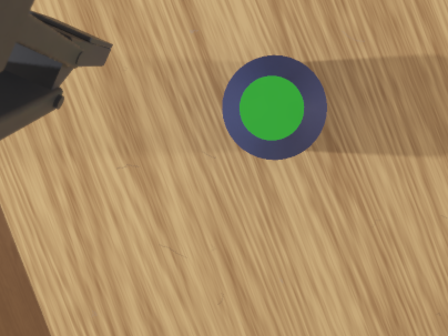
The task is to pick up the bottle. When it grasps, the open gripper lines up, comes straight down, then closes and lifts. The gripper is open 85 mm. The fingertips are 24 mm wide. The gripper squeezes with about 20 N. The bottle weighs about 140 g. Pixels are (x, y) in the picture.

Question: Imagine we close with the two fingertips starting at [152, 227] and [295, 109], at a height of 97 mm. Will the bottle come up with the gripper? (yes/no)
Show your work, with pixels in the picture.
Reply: Way in: a finger hits the bottle at [280, 87].
Answer: no
